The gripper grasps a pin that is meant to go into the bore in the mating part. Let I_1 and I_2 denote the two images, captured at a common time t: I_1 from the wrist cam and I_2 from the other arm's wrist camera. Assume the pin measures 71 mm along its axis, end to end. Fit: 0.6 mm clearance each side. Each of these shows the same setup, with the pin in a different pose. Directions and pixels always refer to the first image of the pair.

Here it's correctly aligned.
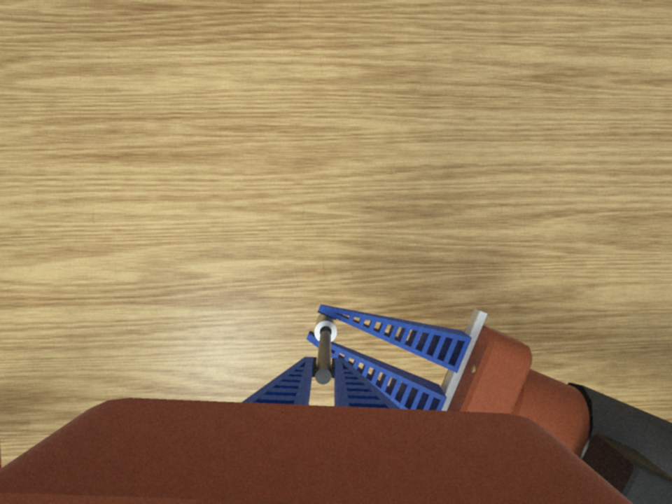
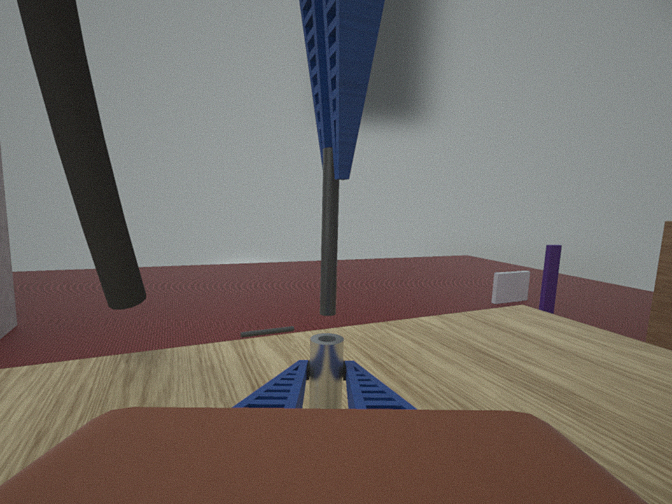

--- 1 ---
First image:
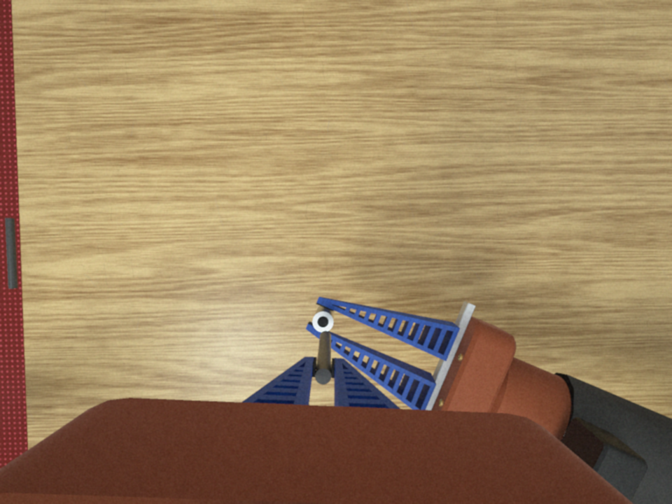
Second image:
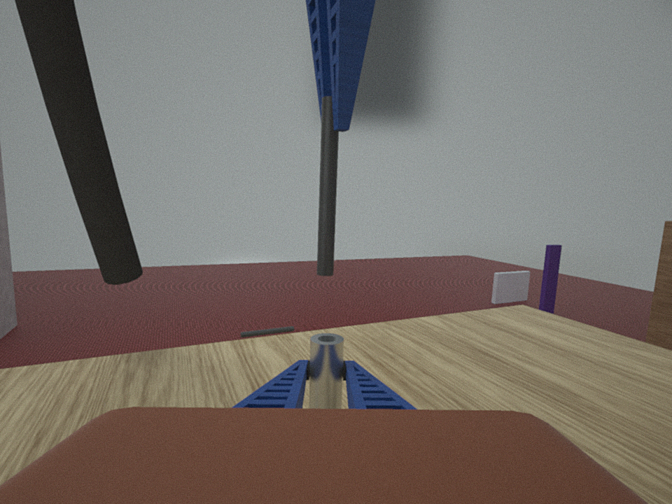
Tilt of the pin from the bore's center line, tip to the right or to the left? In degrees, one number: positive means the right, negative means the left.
-2
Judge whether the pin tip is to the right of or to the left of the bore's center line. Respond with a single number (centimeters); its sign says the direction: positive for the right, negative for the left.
0.32
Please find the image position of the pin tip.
(325, 336)
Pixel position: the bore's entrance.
(323, 321)
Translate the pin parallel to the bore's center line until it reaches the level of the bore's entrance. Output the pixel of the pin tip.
(327, 326)
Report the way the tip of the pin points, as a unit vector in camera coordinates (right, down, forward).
[-0.03, -0.03, 1.00]
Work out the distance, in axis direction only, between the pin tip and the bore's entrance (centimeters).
3.00

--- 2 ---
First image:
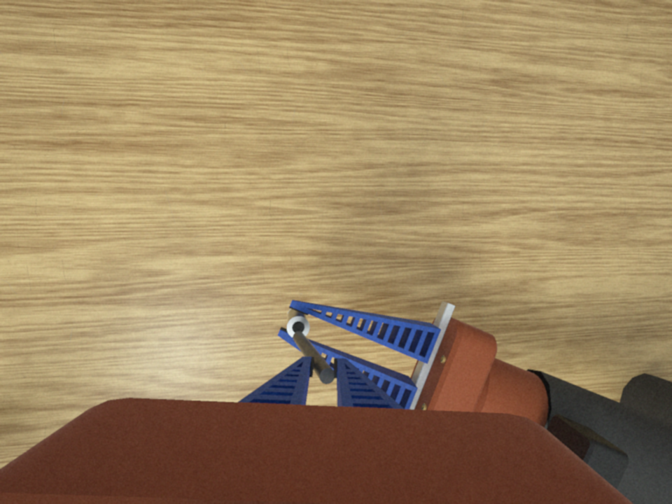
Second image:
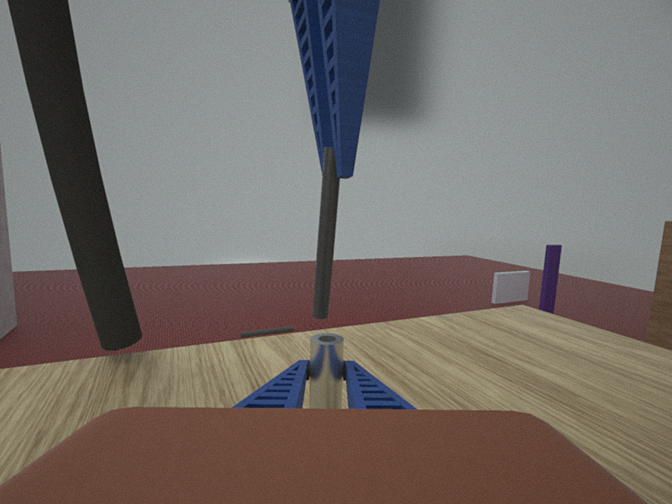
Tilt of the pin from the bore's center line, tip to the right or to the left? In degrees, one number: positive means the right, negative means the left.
-9
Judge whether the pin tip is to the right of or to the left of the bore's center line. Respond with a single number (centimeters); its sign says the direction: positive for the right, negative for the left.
-0.03
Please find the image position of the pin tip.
(298, 336)
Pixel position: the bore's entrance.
(298, 327)
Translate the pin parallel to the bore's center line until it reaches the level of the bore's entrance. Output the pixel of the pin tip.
(297, 332)
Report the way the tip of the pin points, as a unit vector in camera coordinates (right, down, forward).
[-0.30, -0.03, 0.95]
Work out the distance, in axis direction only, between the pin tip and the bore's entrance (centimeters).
1.09

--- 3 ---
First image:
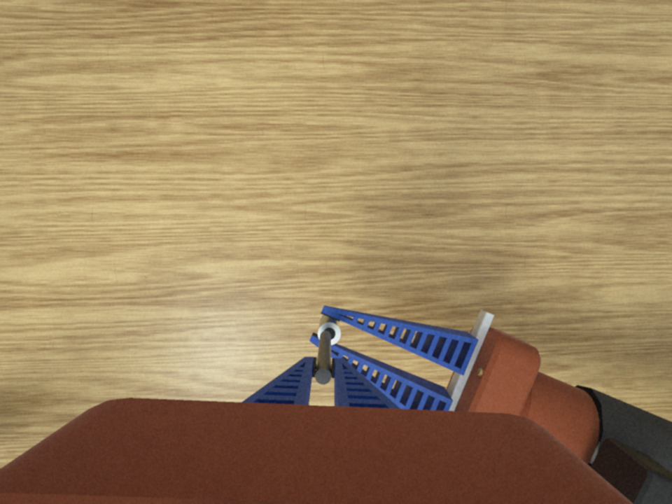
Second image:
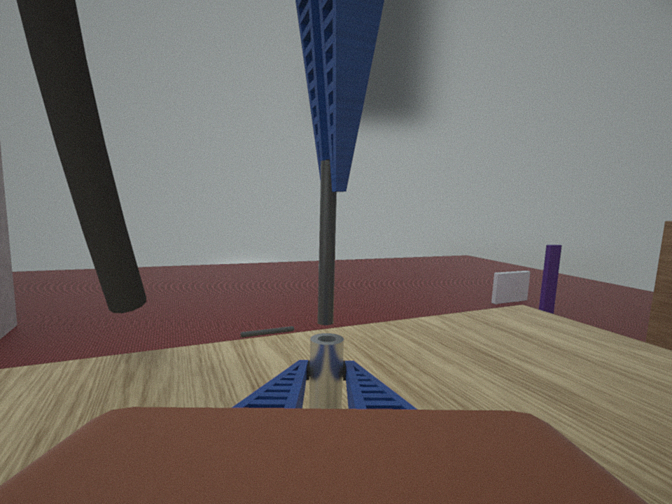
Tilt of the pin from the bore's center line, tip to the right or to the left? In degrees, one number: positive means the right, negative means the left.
0
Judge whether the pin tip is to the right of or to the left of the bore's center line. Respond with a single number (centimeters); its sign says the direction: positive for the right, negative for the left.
-0.25
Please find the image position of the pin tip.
(325, 336)
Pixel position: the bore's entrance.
(329, 333)
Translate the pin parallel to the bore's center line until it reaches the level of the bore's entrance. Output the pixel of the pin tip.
(325, 333)
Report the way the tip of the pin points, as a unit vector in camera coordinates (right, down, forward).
[-0.03, -0.03, 1.00]
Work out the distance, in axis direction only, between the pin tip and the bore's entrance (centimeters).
0.66

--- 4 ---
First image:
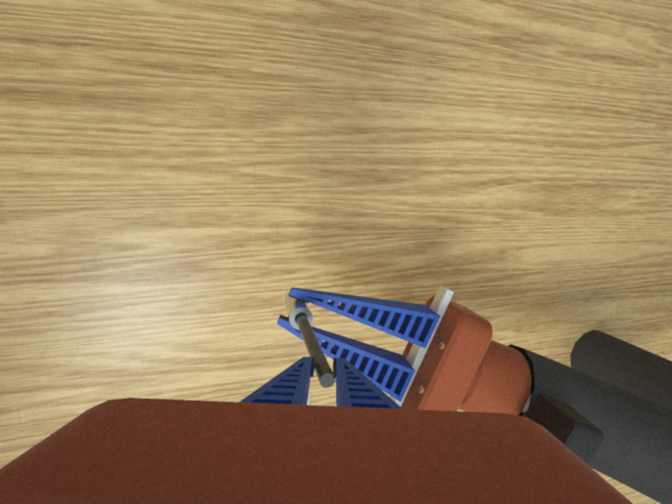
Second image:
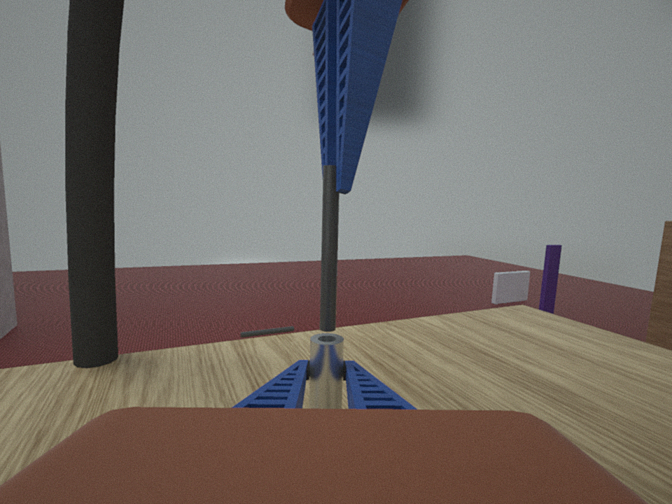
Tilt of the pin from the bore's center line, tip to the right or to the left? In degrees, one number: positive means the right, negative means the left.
0
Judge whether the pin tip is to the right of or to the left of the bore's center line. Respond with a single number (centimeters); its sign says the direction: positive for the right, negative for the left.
0.02
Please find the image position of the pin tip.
(302, 321)
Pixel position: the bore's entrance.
(301, 318)
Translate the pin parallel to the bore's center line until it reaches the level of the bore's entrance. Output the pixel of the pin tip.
(301, 318)
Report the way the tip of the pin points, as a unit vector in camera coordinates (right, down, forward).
[-0.26, -0.20, 0.94]
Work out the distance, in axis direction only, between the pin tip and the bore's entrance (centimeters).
0.44

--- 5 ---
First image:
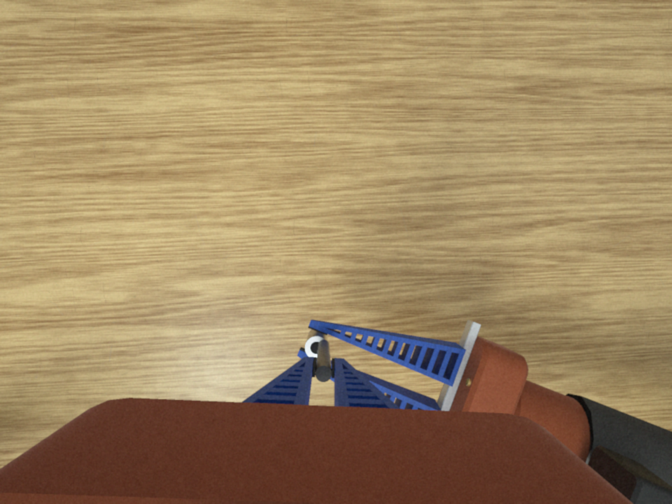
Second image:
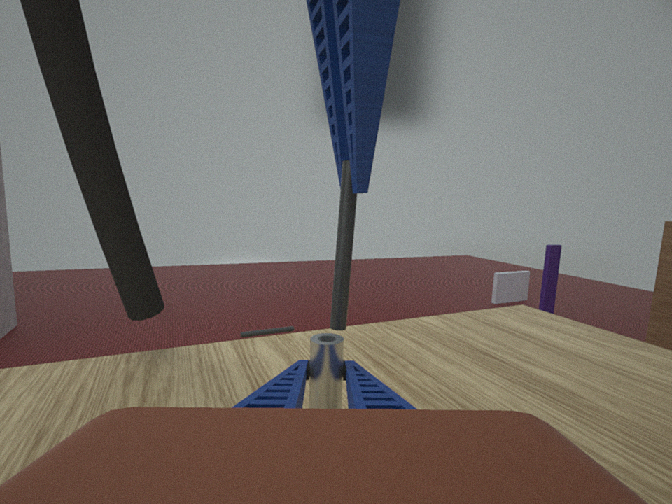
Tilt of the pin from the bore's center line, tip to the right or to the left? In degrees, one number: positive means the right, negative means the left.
-1
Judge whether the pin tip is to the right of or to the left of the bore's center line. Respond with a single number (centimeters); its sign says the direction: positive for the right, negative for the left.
0.48
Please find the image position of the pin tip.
(323, 345)
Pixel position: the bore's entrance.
(316, 347)
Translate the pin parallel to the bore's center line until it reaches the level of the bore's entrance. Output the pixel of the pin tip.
(323, 343)
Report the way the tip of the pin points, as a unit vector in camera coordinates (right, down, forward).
[-0.05, 0.07, 1.00]
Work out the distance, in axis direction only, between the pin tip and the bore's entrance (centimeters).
0.61
